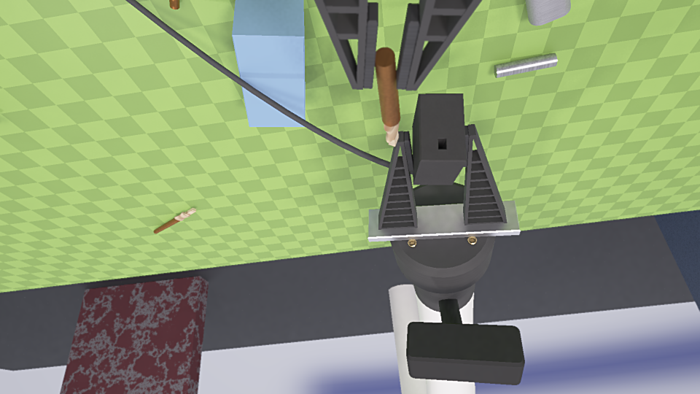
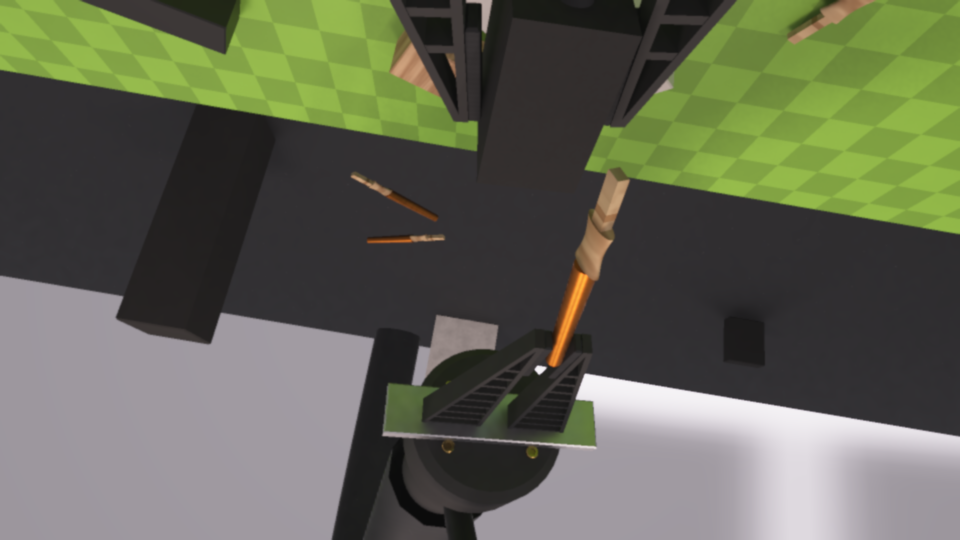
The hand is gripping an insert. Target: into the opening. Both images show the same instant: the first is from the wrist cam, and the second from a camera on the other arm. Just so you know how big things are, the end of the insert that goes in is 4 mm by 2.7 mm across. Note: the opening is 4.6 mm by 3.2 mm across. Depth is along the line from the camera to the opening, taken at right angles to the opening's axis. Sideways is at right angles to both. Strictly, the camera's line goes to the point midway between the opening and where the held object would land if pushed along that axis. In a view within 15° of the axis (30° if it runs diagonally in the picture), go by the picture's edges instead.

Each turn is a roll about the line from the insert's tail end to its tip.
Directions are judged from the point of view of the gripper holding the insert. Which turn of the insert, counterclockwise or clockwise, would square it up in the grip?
counterclockwise
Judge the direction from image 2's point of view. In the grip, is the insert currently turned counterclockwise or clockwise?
counterclockwise
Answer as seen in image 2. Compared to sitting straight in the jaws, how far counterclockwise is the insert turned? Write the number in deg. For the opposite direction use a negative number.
19
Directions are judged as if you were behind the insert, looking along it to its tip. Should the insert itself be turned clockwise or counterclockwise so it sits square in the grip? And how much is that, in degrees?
19 degrees counterclockwise
